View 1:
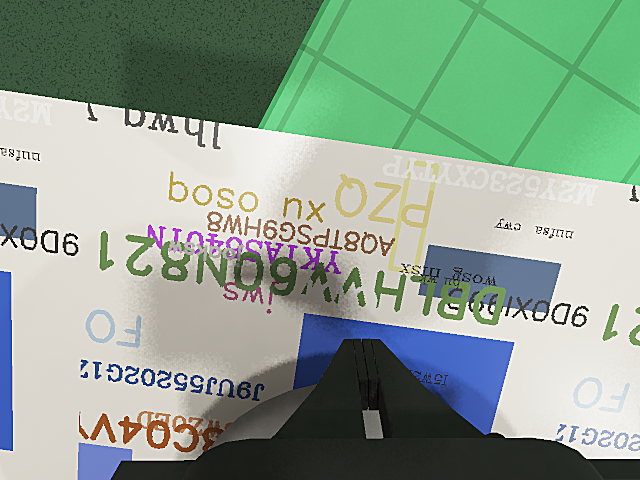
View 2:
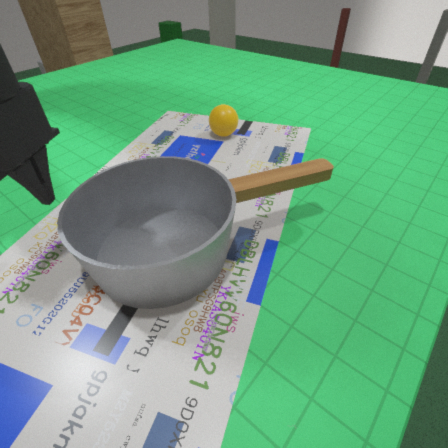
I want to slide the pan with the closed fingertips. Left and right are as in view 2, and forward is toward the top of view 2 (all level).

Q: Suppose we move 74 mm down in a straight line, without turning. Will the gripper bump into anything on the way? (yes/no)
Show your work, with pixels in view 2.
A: Path of the gripper's tip: (49, 202) to (76, 252)
Height above the table: 52 mm to -22 mm
After 52 mm, a finger hits the table at (66, 238).
Answer: yes
